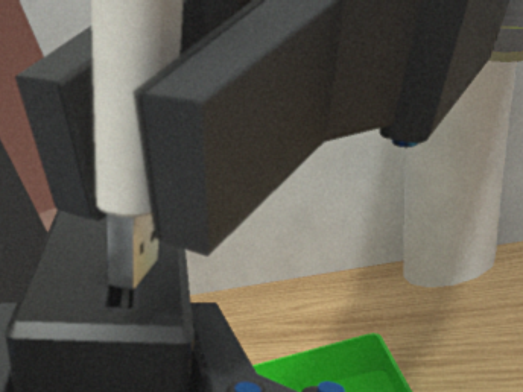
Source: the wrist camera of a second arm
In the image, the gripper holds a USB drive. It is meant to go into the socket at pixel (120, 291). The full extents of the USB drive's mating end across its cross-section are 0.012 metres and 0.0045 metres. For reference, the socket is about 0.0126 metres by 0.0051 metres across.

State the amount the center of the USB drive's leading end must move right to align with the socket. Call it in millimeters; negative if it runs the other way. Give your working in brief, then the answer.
Tip at [133, 271], socket at [120, 291]
Gap along the axis ≈ 8.8 mm
Pushed straight in, it lands at [132, 316]
Its miss has a component of 12.2 px right
Scale that way ≈ 5.38 px/mm
Offset = 12.2 / 5.38 = 2.3 mm
Final answer: -2.3

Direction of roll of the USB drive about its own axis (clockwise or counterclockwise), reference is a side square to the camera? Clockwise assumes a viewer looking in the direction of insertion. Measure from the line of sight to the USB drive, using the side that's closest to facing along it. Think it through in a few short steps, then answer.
Across its tip, its midline runs from [121, 269] to [146, 274]
Square to the camera, that would run from [120, 271] to [147, 271]
So it's rolled about 20° clockwise
Final answer: Clockwise

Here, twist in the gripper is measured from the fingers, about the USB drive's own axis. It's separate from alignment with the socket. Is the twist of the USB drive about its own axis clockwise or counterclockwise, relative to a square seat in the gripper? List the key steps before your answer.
Across its tip, its midline runs from [121, 269] to [146, 274]
Square in the fingers, that would run from [123, 268] to [144, 275]
So it's rolled about 17° counterclockwise
Final answer: Counterclockwise

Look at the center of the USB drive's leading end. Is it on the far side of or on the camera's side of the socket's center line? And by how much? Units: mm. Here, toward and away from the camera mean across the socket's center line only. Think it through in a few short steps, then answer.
Tip at [133, 271], socket at [120, 291]
Gap along the axis ≈ 8.8 mm
Pushed straight in, it lands at [132, 316]
Its miss has a component of 24.9 px towards the camera
Scale that way ≈ 2.72 px/mm
Offset = 24.9 / 2.72 = 9.2 mm
Final answer: Camera's side, 9.2 mm

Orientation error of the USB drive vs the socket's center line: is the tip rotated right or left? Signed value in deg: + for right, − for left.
0

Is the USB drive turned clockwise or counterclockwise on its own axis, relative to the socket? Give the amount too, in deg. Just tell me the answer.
Clockwise, 19°

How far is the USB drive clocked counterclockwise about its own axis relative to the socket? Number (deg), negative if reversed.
-19
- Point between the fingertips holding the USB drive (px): [112, 166]
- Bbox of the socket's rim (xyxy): [104, 276, 135, 308]
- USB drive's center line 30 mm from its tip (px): [137, 67]
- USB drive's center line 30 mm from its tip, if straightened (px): [137, 67]
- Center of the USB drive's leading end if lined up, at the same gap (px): [120, 248]
